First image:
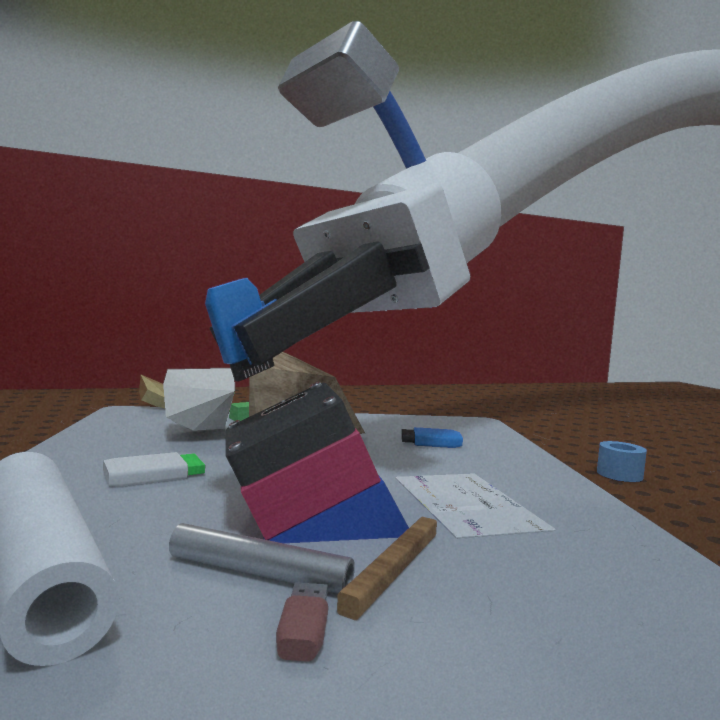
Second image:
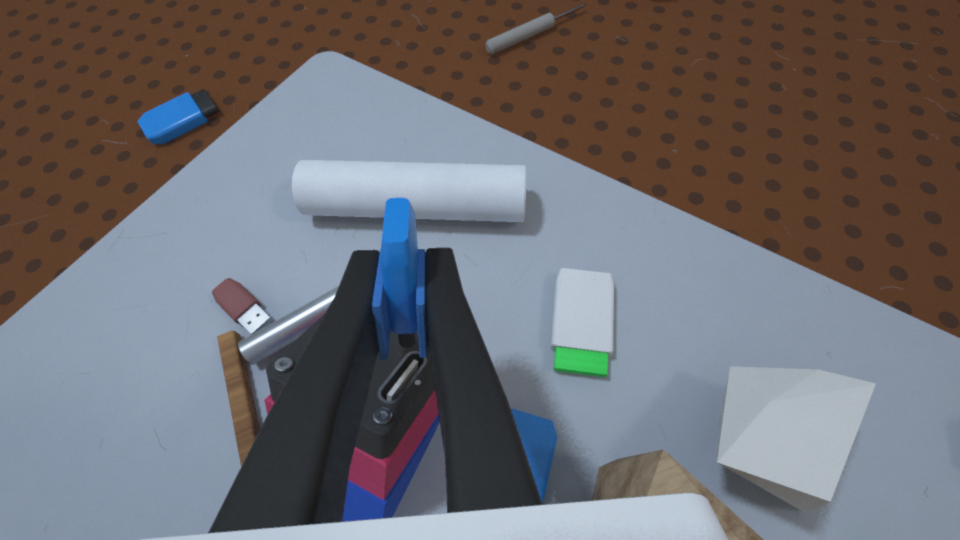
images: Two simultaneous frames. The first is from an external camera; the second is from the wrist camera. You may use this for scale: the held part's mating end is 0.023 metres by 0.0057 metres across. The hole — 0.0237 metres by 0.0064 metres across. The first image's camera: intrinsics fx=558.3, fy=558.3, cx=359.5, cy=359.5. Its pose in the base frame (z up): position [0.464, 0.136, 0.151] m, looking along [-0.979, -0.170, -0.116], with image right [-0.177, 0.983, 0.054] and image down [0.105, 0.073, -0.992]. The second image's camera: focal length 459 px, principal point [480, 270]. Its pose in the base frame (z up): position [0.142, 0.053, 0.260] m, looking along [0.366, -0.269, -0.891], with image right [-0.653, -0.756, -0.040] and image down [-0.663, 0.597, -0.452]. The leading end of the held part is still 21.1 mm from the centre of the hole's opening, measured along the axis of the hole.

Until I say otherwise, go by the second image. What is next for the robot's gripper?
Swing the held part's back end 7° right and 6° farther from the camera, pivoting on its tip. Twist it 29° clockwise, as seen from its back end. Move the held part 7.3 mm closer to the camera. Then slide it straight in.
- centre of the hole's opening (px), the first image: [284, 403]
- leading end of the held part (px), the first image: [255, 373]
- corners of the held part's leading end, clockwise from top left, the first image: [232, 381], [270, 365], [276, 365], [238, 382]
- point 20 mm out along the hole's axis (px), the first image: [267, 368]
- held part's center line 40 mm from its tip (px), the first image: [231, 294]
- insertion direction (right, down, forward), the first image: [0.39, 0.90, 0.21]
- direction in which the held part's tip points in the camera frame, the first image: [0.24, 0.94, 0.25]
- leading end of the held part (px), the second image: [408, 320]
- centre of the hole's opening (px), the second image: [403, 375]
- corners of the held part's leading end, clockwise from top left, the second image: [401, 296], [417, 296], [415, 347], [398, 348]
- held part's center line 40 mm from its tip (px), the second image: [398, 233]
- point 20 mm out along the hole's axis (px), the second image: [406, 338]
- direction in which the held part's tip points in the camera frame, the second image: [-0.04, 0.71, 0.71]
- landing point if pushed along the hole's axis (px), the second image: [404, 360]
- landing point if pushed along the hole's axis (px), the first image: [273, 410]
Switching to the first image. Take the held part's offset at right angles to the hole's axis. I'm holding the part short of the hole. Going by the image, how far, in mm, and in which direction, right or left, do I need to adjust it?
6.5 mm, right
